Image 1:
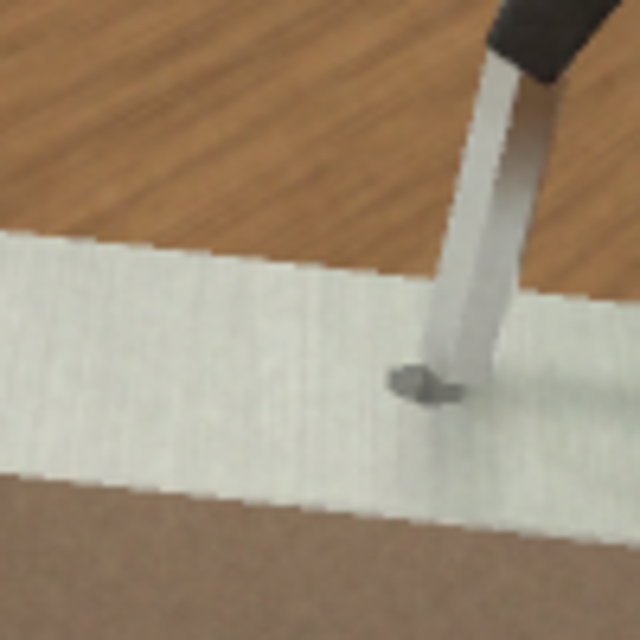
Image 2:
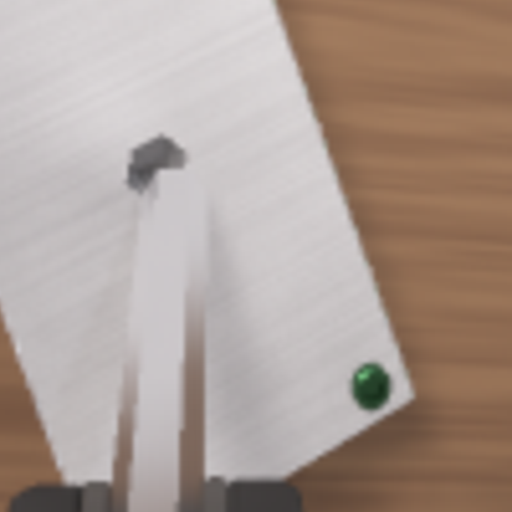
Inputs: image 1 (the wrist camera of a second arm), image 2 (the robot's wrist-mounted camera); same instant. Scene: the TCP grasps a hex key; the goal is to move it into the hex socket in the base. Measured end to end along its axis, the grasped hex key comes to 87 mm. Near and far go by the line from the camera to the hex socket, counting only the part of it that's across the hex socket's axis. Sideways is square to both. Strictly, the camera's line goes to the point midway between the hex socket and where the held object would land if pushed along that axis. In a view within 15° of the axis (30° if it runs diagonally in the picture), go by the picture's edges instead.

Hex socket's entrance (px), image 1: [425, 384]
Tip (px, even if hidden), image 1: [457, 360]
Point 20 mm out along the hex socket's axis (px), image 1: [455, 200]
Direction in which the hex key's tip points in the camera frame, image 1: [-0.04, 0.61, 0.79]
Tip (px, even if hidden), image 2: [174, 193]
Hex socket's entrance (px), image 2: [156, 167]
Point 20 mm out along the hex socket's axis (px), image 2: [196, 239]
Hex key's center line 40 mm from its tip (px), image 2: [160, 435]
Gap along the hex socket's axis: 3 mm
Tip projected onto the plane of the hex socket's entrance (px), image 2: [170, 184]
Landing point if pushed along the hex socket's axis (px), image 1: [453, 383]
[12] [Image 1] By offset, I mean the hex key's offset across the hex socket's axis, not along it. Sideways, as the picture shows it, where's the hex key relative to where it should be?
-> Too far right
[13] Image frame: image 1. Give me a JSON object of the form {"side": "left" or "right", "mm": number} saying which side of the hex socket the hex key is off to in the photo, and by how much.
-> {"side": "right", "mm": 3}
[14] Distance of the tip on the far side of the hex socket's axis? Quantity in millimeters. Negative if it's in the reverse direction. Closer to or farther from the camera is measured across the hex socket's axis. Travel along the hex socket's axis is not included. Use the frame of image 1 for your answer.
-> 1
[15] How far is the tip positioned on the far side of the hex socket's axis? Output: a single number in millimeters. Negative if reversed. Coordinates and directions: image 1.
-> 1
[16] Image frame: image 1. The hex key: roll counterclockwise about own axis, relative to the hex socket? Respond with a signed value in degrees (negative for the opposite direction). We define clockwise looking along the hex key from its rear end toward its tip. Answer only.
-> -18
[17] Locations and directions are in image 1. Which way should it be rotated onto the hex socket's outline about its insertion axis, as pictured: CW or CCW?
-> CCW
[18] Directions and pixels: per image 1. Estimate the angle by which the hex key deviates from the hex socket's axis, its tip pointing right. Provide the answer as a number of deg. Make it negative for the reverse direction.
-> -3
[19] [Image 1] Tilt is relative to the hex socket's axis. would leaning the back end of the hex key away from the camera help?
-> yes
